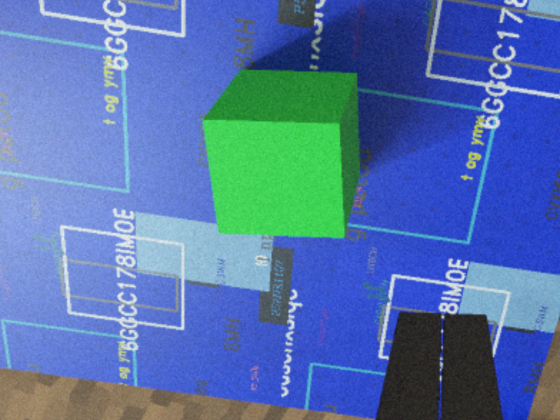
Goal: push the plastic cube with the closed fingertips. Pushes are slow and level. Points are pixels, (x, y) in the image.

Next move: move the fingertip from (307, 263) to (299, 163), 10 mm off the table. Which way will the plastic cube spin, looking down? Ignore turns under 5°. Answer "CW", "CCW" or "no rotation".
no rotation

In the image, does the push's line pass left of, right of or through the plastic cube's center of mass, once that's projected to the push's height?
Through it

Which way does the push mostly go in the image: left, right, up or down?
up
